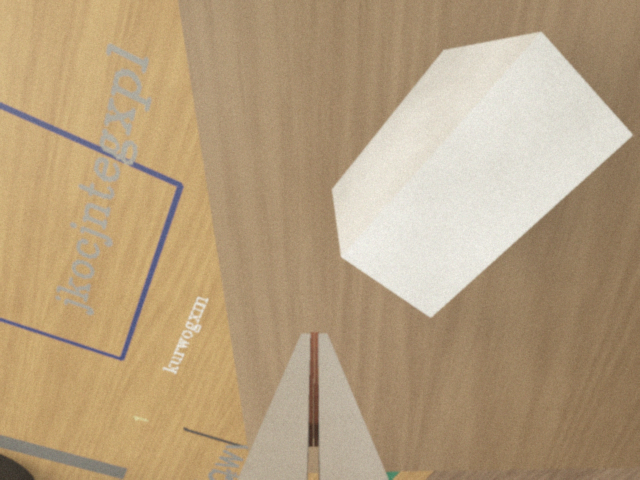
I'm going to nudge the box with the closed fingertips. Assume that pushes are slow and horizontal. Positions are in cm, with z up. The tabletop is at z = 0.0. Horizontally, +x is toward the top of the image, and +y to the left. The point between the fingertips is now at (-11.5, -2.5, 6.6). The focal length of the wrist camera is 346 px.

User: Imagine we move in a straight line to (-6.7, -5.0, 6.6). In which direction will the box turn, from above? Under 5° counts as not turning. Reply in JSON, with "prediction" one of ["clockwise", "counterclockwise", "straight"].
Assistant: {"prediction": "clockwise"}

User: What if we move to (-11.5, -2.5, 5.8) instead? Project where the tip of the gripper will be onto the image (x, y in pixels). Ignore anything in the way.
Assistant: (314, 328)

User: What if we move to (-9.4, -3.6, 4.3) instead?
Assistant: (338, 267)

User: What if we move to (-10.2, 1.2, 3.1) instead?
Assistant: (235, 269)

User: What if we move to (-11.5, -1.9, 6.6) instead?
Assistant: (298, 342)
